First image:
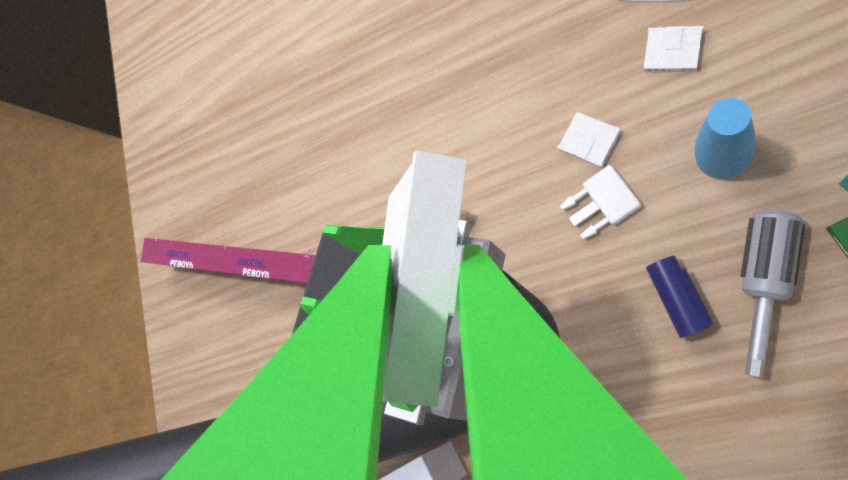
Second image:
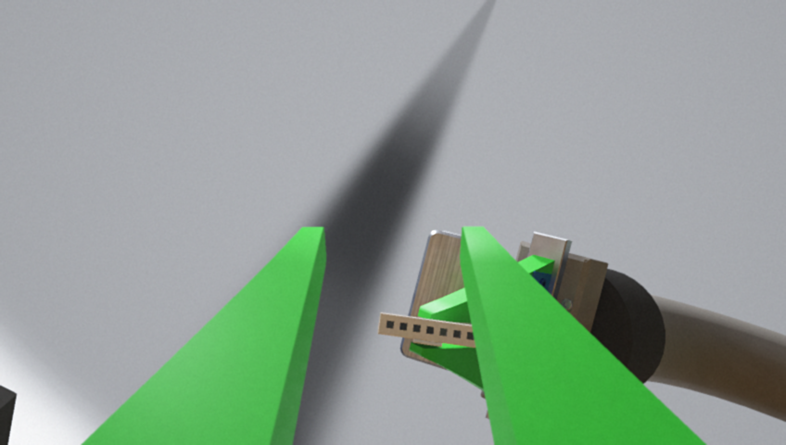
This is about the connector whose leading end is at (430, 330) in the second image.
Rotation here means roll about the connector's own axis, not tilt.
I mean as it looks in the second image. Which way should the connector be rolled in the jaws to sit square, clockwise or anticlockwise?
Clockwise
